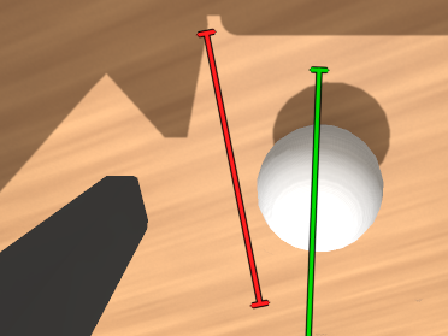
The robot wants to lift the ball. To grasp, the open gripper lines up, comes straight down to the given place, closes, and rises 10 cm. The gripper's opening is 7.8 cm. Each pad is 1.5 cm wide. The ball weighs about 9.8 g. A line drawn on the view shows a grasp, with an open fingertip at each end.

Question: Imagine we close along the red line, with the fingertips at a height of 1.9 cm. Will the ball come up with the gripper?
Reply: No.
